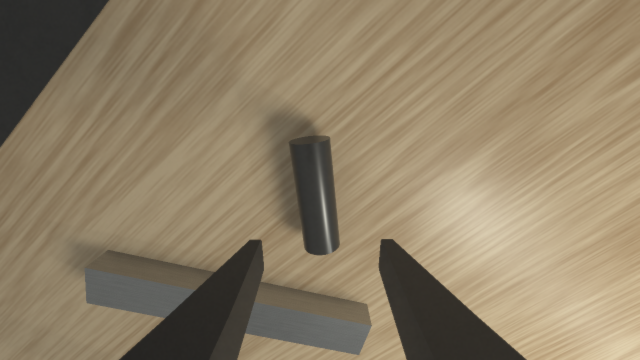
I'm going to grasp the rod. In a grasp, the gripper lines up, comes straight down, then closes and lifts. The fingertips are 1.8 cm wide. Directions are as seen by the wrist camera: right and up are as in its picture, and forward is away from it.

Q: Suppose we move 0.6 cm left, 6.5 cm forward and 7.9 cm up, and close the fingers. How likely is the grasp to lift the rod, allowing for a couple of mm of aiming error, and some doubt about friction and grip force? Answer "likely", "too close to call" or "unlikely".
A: unlikely

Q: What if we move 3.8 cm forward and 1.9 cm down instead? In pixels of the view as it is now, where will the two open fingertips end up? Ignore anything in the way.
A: (276, 266) and (365, 266)

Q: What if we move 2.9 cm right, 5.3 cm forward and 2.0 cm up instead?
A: (321, 203) and (403, 202)

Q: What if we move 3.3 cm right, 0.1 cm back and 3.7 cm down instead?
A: (329, 330) and (447, 329)

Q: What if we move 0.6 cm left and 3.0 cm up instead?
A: (249, 192) and (366, 191)
